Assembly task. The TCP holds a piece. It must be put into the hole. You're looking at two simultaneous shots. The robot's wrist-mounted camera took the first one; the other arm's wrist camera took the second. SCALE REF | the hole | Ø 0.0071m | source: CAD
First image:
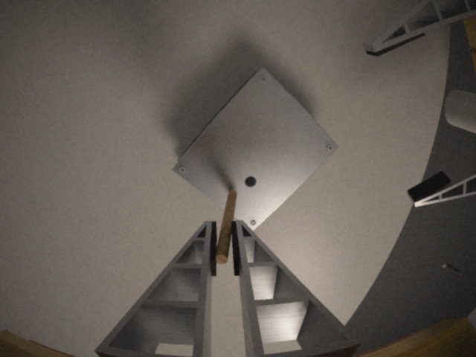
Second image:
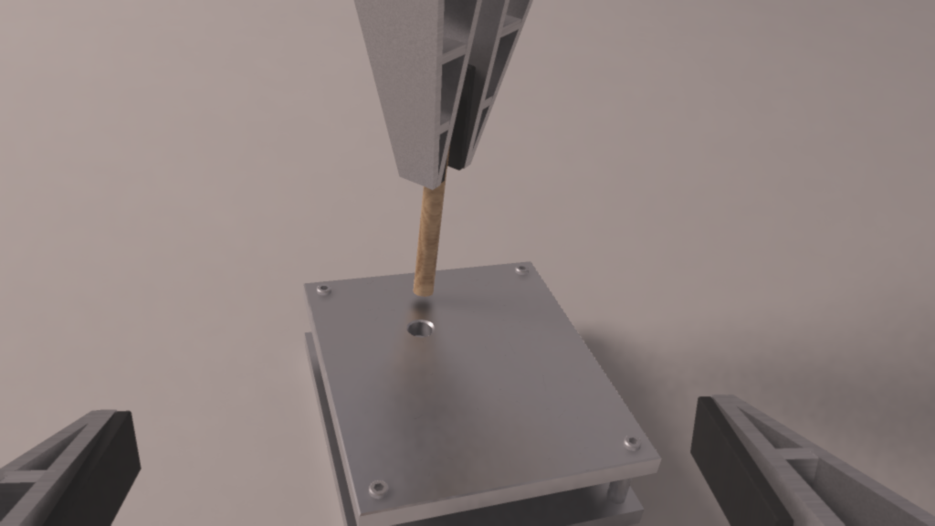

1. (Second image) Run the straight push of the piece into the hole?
No. Swing the piece's tail end 8° nearer to the camera, pivoting on its tip. Shift the piece 14.2 mm nearer to the camera. Then guide it straight in.

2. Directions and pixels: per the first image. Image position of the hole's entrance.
(250,181)

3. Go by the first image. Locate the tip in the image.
(232,193)

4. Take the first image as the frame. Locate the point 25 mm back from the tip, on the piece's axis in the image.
(229,214)

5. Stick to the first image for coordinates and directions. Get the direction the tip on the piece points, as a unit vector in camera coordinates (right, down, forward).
[0.07, -0.43, 0.90]

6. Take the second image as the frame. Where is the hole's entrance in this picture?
(420,328)

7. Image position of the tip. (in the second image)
(423,291)

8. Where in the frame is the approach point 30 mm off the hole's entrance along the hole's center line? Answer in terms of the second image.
(427,240)

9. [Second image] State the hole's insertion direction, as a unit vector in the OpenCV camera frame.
[-0.10, 0.83, 0.55]

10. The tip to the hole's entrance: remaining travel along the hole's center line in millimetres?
2.8 mm

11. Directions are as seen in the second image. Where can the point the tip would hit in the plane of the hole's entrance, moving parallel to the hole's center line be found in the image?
(422,299)

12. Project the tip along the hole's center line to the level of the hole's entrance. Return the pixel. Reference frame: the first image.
(232,191)
